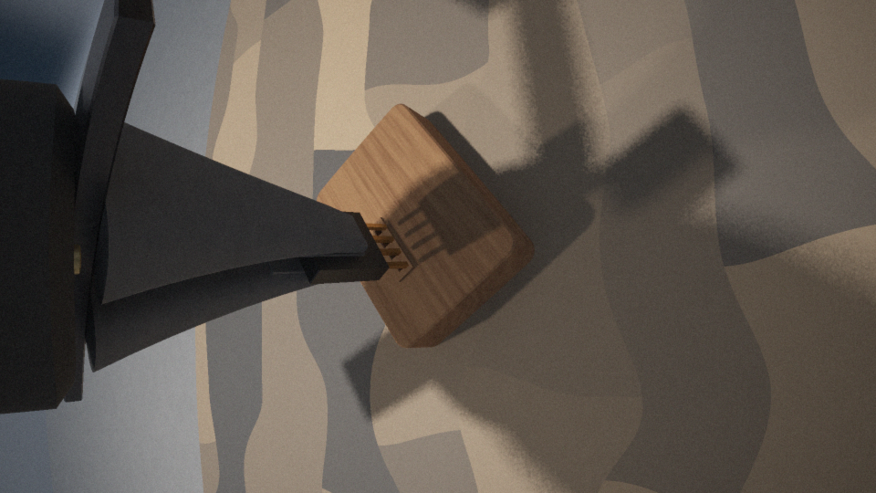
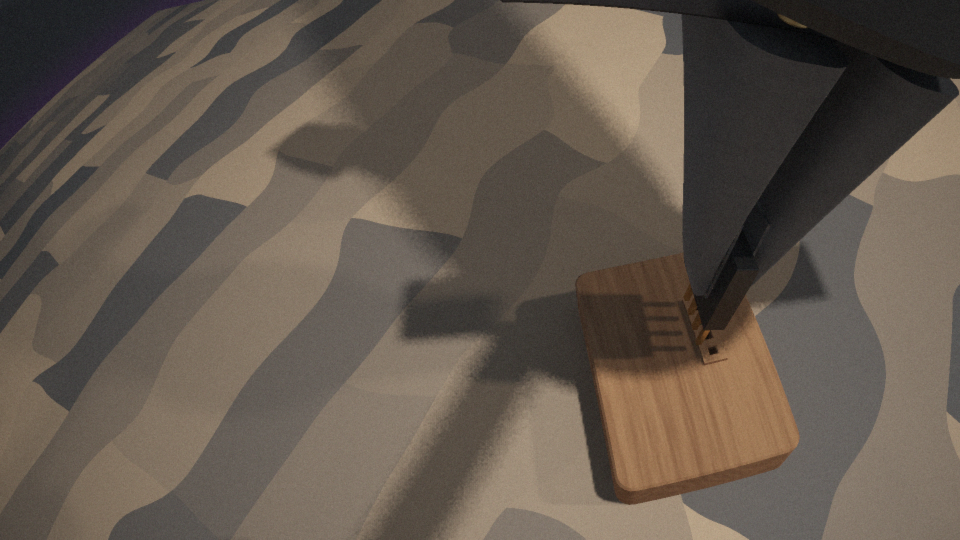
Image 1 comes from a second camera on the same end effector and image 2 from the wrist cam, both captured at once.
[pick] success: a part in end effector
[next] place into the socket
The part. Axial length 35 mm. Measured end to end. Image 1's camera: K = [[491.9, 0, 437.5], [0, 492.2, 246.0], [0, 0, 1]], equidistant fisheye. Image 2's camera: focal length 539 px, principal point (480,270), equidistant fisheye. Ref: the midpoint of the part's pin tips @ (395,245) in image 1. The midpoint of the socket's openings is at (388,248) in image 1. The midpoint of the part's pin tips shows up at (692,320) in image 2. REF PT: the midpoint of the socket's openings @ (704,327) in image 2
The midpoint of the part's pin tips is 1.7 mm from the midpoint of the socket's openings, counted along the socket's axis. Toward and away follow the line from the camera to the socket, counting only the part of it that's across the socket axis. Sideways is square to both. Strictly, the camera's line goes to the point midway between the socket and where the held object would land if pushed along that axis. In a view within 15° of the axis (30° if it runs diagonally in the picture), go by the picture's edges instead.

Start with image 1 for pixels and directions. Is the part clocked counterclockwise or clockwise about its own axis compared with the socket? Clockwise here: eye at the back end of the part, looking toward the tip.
clockwise

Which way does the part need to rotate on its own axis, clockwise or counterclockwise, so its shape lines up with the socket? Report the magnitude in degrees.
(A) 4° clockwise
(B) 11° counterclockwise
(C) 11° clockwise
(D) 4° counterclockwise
D

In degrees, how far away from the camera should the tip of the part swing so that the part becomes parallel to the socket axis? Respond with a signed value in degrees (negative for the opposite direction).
8

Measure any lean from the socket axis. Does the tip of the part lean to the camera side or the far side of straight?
It leans to the camera side, by 8°.

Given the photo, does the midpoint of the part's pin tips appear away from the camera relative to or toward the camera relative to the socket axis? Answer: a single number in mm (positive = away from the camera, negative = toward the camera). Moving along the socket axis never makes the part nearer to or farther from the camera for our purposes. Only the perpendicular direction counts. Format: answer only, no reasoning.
-4

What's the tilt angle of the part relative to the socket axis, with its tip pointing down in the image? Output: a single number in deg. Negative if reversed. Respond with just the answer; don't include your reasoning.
-10

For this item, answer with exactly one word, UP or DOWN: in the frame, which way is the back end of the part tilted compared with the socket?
DOWN
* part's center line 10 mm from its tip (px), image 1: (371,245)
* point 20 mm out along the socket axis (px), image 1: (346,238)
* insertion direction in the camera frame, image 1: [0.53, 0.15, 0.84]
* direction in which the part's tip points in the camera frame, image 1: [0.67, 0.00, 0.74]
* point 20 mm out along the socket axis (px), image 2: (713,285)
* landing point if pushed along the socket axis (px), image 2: (691,323)
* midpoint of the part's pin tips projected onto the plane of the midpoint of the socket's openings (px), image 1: (398,246)
